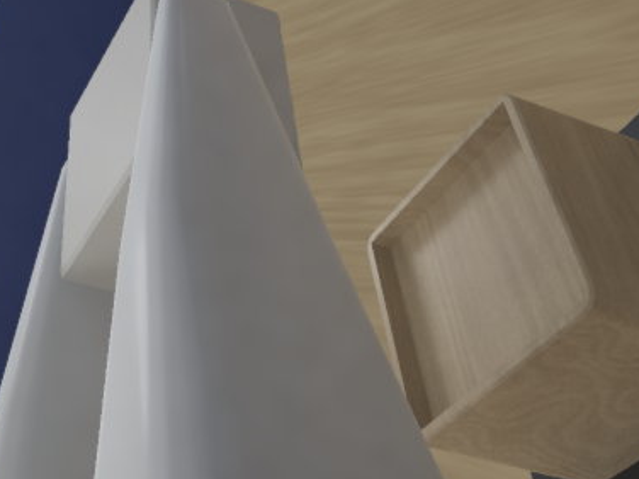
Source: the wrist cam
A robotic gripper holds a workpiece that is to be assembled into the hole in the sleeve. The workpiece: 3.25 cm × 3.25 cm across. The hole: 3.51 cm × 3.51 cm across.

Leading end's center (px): (237, 162)
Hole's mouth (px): (459, 266)
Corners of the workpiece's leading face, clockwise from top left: (279, 19), (304, 176), (195, 307), (187, 151)
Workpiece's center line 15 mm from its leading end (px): (144, 133)
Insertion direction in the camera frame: [0.92, 0.29, 0.28]
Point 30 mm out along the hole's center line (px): (276, 212)
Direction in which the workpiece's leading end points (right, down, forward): [0.92, 0.29, 0.28]
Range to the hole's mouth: 15.2 cm
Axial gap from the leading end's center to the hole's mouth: 32.1 mm
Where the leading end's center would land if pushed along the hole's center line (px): (419, 217)
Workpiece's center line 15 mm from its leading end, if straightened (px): (144, 133)
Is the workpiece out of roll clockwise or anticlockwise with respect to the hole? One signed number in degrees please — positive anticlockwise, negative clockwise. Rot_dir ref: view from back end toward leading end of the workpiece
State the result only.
-1.4
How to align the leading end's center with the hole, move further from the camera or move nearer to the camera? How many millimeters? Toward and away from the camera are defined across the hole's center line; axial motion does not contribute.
13.1 mm nearer
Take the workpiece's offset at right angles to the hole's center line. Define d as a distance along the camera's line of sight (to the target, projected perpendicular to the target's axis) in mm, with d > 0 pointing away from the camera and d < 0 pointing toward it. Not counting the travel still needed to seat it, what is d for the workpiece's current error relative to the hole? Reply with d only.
13.1
